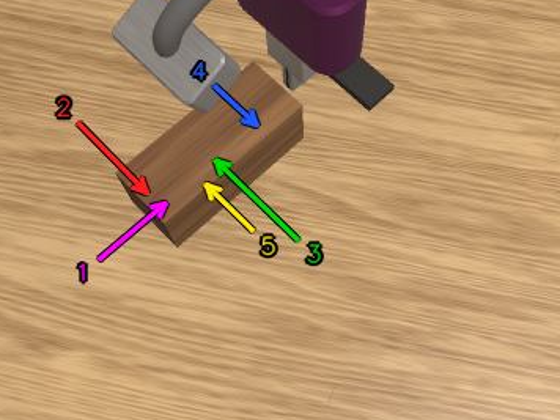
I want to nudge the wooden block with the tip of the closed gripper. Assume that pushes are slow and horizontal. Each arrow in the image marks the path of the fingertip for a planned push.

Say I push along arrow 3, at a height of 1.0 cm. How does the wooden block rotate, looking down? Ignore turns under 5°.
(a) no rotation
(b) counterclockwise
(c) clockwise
a
